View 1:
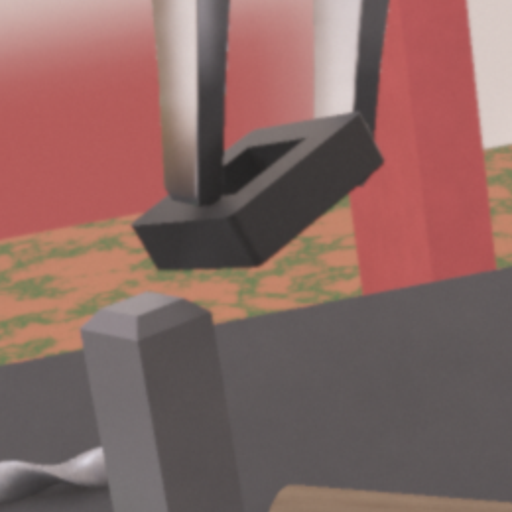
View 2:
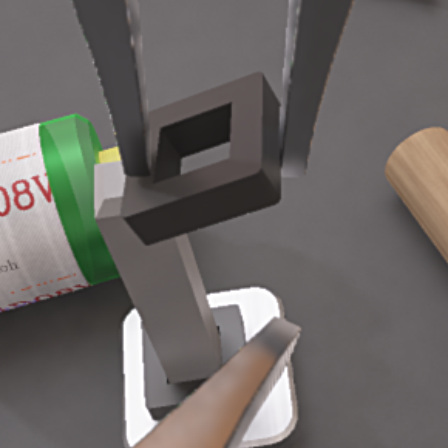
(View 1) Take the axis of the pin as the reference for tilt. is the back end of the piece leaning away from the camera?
no
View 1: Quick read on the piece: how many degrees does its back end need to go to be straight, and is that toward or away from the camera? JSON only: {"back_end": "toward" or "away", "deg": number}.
{"back_end": "away", "deg": 4}
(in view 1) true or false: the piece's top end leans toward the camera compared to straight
true
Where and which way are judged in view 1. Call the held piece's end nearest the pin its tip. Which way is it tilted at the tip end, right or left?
right
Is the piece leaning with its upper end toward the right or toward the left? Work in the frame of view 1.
Its upper end is leaning toward the left.
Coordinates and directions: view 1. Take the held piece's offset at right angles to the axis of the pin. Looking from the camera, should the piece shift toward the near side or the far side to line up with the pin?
Near side
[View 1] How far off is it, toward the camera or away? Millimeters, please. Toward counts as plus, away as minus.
-3.0 mm
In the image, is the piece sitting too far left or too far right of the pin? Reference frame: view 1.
Right
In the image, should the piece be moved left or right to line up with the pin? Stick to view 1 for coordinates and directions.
Left
